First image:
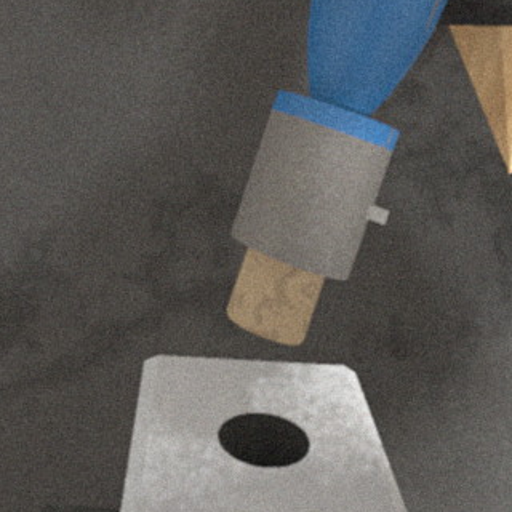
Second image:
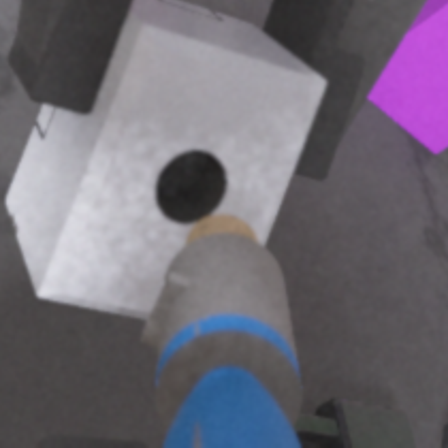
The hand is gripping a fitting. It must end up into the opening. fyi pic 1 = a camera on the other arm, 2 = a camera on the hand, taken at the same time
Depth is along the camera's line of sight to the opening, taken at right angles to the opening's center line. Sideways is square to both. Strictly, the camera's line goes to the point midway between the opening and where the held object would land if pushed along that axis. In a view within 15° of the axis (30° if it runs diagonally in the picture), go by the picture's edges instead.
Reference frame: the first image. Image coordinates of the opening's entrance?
(263, 438)

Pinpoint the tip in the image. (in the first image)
(263, 327)

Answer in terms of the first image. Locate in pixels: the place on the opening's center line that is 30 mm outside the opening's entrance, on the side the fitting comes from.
(284, 122)

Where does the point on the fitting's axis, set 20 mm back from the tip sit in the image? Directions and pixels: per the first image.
(333, 125)

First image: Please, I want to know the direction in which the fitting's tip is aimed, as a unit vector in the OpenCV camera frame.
[-0.33, 0.94, -0.05]

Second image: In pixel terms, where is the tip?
(221, 246)

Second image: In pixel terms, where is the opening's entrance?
(191, 187)

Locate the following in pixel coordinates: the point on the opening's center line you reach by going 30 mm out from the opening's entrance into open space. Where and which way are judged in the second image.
(306, 346)

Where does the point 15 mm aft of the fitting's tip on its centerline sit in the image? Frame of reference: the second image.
(226, 344)

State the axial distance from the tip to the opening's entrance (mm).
10.1 mm

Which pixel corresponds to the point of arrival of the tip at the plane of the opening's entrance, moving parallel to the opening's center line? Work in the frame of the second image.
(190, 201)

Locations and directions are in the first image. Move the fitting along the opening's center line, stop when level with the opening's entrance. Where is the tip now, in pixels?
(257, 428)

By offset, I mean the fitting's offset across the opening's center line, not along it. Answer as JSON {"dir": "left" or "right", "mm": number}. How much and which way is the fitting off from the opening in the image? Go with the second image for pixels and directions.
{"dir": "left", "mm": 1.0}

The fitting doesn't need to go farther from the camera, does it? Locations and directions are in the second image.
No, it doesn't.

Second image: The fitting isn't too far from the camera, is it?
Yes, it is.

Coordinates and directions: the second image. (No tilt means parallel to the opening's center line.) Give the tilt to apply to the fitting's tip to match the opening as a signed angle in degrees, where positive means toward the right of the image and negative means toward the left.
-17°
